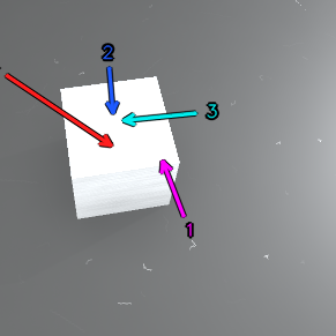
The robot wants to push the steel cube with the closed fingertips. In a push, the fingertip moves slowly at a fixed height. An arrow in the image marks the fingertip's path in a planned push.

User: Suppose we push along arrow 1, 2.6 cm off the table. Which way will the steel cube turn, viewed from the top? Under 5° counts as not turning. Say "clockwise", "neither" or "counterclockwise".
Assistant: counterclockwise
